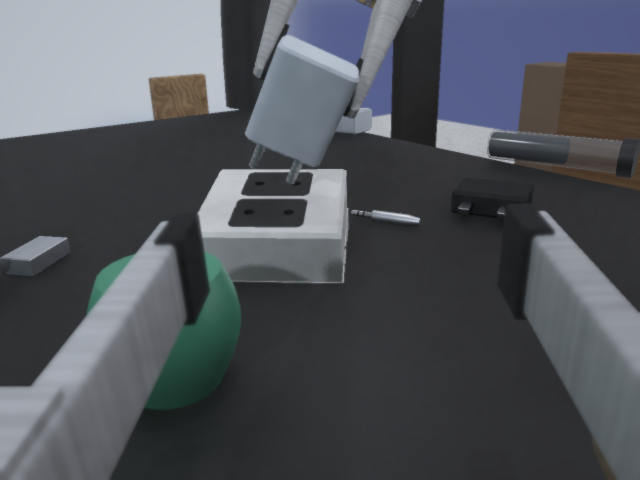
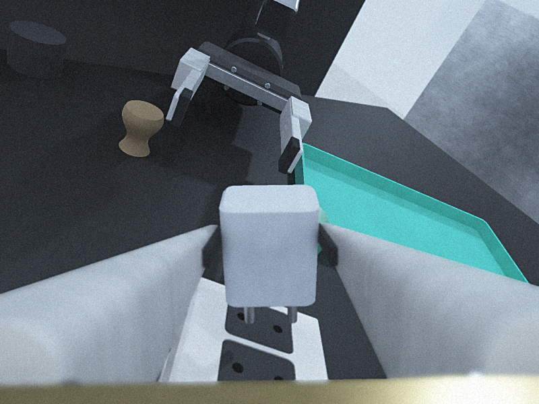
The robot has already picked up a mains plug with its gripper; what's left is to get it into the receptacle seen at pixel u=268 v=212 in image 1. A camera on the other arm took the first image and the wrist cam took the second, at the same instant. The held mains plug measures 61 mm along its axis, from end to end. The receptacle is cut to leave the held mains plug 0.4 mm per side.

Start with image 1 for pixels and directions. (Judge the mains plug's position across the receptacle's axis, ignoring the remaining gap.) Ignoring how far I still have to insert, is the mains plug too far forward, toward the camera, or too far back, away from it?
It's too far back.
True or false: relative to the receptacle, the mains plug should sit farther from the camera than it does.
False
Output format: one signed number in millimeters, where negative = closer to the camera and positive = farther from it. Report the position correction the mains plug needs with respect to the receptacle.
-13
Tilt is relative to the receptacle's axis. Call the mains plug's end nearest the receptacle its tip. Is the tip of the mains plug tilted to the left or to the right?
The tip is tilted to the left.
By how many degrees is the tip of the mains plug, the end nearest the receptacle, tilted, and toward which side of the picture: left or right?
25° to the left
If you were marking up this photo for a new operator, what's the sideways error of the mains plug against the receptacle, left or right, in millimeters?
Right, 3 mm
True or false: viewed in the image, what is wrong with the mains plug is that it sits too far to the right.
True
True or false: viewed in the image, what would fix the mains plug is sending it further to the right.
False
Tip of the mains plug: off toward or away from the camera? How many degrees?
Away, 5°
